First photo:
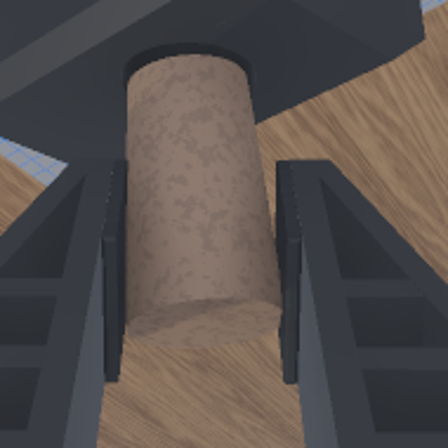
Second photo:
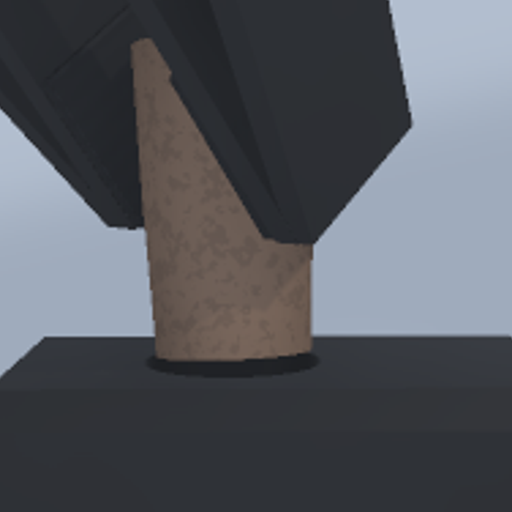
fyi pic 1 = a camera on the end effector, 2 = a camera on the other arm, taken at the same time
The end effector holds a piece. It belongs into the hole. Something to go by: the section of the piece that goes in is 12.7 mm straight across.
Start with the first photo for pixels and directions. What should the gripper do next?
Swing the piece's rear end 5 degrees to the left, pivoting on its tip. Then guide it straight in.
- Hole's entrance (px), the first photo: (188, 78)
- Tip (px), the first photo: (187, 84)
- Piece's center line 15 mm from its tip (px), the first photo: (199, 235)
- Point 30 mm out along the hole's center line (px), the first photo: (183, 404)
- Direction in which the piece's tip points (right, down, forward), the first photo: [-0.08, -0.81, 0.58]
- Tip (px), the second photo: (234, 352)
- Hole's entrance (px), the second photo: (232, 360)
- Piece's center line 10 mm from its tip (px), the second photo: (228, 216)
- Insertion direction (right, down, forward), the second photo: [0.00, 1.00, 0.06]
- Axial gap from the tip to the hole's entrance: 1 mm
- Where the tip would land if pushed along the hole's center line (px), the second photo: (234, 360)
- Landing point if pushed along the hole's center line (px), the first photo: (187, 79)
